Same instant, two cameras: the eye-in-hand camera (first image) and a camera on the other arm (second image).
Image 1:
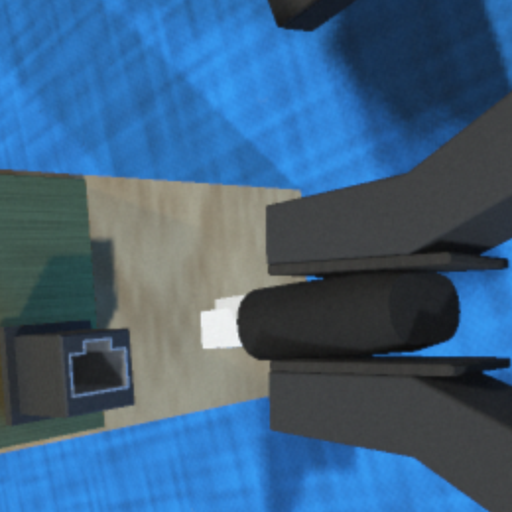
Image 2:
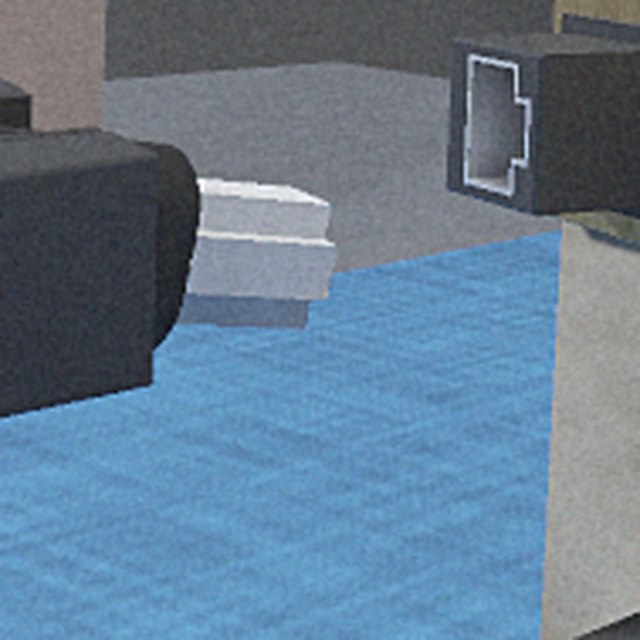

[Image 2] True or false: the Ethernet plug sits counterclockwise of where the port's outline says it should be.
False.
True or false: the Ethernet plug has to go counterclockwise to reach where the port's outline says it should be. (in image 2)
True.
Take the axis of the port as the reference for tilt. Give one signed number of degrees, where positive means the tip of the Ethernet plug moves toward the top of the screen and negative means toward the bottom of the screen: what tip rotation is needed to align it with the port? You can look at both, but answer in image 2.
8.2
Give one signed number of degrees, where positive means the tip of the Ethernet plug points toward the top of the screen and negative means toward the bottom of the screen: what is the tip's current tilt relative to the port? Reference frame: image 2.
-8.2
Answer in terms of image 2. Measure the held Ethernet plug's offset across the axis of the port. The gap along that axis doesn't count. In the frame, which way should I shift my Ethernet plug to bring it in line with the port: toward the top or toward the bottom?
top
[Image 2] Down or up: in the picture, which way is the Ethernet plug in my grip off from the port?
down
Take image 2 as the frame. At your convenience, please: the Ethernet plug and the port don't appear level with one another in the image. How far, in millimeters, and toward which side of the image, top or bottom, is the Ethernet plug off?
Toward the bottom, 11 mm
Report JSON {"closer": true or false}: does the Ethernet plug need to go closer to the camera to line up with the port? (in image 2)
{"closer": false}
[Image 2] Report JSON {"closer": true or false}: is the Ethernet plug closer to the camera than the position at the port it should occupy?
{"closer": true}
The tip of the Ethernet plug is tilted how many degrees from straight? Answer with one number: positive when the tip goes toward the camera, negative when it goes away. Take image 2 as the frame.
-5.1°
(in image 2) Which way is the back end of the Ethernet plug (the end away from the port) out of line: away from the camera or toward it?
Toward it
